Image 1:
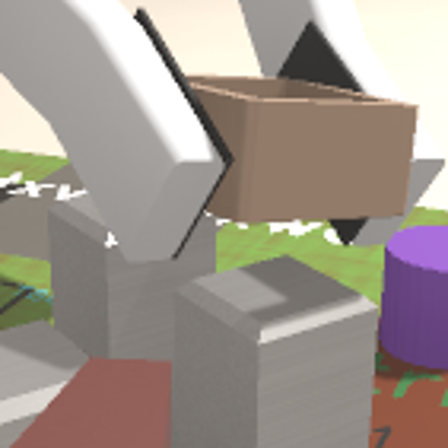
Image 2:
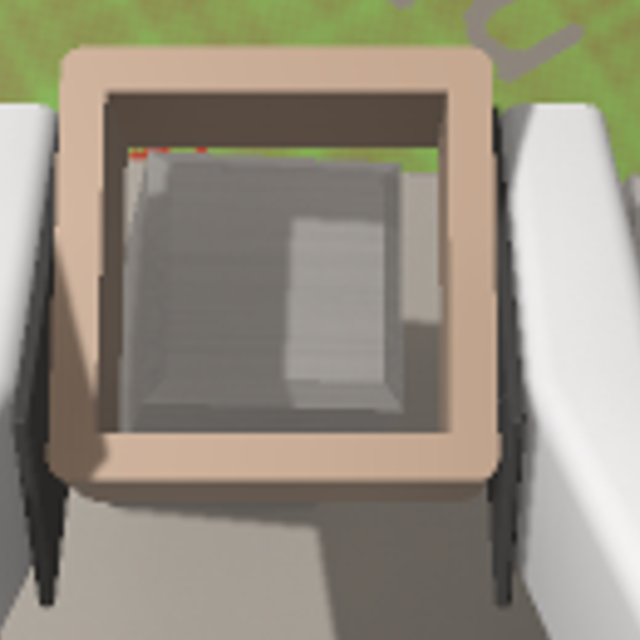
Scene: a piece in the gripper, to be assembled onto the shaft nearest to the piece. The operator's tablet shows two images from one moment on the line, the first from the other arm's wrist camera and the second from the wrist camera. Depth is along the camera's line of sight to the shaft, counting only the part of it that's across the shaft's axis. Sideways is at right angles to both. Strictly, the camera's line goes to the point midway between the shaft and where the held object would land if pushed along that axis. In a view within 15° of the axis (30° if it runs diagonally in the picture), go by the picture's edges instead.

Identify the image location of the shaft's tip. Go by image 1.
(275, 286)
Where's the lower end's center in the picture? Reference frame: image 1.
(262, 197)
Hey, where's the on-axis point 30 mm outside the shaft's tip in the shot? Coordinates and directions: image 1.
(280, 96)
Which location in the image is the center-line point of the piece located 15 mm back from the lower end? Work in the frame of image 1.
(272, 100)
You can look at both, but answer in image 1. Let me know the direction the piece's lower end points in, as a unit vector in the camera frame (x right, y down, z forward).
[-0.09, 0.96, 0.28]
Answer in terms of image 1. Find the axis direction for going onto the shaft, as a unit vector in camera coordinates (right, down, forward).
[-0.01, 0.90, 0.43]
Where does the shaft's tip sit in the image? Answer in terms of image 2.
(277, 273)
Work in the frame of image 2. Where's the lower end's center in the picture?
(281, 299)
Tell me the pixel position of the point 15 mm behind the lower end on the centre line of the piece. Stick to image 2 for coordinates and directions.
(275, 263)
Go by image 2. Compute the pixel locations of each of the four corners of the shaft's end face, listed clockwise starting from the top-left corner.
(172, 166), (382, 176), (384, 382), (167, 375)
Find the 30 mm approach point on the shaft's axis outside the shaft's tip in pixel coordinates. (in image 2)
(331, 165)
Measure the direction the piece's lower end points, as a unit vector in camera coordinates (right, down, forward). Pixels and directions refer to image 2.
[0.00, 0.25, 0.97]
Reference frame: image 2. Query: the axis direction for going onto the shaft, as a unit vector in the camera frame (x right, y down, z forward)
[-0.16, 0.32, 0.93]
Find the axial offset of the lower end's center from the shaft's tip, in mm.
13 mm
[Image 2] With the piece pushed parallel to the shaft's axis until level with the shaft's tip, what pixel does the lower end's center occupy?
(261, 336)
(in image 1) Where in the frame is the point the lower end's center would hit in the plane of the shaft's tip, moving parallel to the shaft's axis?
(260, 272)
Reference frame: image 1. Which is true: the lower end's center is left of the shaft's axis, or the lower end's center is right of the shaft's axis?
left
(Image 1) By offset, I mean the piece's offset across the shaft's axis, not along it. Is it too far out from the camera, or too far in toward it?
Too far out from the camera, 5 mm.
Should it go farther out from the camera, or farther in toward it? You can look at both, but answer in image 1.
Farther in toward the camera, 5 mm.
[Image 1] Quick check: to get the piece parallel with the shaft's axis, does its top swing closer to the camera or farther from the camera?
closer
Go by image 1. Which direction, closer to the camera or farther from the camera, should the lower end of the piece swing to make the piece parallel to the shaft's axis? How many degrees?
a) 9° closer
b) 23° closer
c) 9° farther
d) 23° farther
c
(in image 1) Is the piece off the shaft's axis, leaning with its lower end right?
no
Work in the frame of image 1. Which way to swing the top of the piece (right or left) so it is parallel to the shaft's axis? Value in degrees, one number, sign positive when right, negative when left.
-5
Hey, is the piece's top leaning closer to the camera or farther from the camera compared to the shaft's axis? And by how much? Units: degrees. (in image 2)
closer, 8°
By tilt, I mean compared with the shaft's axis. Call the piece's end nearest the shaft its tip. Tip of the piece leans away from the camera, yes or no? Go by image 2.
Yes
